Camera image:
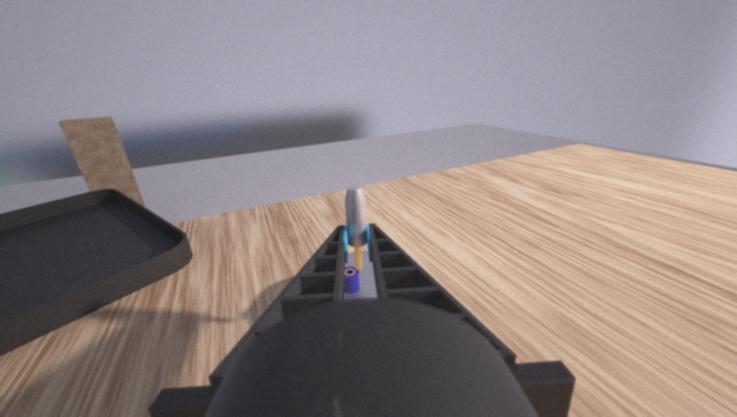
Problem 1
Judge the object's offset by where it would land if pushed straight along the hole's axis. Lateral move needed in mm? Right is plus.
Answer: -5.6 mm

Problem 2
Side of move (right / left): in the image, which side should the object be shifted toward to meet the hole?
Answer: Left

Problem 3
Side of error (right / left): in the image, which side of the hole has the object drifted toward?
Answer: Right

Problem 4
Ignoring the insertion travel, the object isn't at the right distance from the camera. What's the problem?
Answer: It's too close to the camera.

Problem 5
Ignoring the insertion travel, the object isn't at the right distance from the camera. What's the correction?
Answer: Move it farther from the camera.
